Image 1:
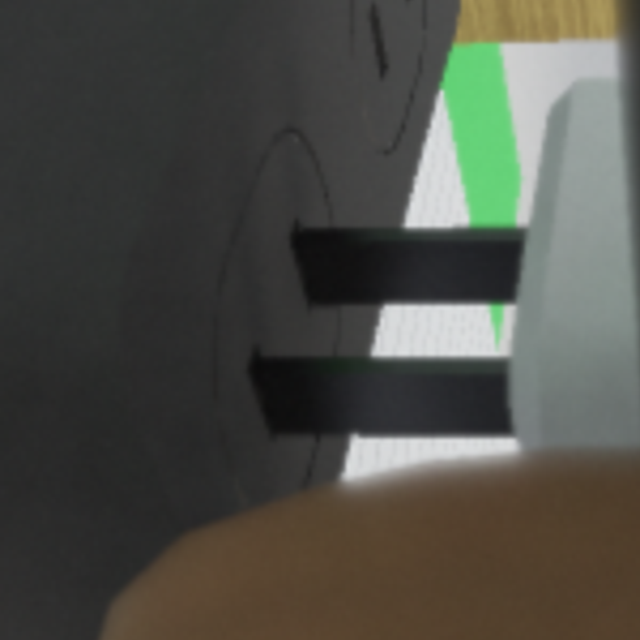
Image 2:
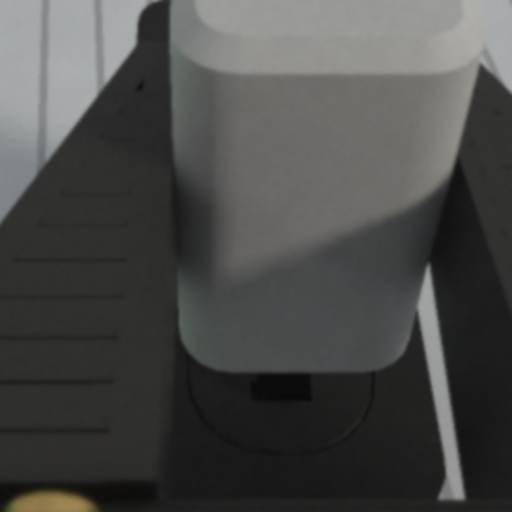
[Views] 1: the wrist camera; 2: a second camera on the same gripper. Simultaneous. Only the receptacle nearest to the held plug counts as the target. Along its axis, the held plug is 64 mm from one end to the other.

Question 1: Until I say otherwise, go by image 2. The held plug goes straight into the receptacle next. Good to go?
Yes. It's lined up and straight, so push it straight in.
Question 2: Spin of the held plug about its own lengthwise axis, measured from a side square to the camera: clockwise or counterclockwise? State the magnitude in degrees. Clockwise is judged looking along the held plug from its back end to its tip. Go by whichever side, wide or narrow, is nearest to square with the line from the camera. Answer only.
7.6° counterclockwise
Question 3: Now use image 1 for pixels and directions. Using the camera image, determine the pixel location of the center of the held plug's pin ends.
(286, 329)
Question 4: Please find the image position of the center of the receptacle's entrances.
(284, 327)
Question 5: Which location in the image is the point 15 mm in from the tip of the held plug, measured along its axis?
(493, 329)
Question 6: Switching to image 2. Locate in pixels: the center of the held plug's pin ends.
(279, 346)
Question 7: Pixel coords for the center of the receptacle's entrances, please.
(278, 346)
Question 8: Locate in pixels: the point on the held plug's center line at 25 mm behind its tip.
(290, 221)
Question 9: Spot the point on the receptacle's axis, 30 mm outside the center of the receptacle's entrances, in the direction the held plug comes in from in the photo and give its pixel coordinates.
(292, 191)
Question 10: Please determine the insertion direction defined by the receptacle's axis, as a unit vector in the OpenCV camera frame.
[-0.01, 0.73, 0.68]
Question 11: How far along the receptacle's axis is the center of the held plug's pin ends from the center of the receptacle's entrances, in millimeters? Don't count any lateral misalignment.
0.2 mm
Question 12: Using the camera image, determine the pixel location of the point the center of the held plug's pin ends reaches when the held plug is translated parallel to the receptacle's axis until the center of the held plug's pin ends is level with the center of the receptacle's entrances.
(279, 347)
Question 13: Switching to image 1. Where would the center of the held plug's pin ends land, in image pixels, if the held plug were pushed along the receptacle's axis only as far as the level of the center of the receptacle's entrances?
(284, 329)
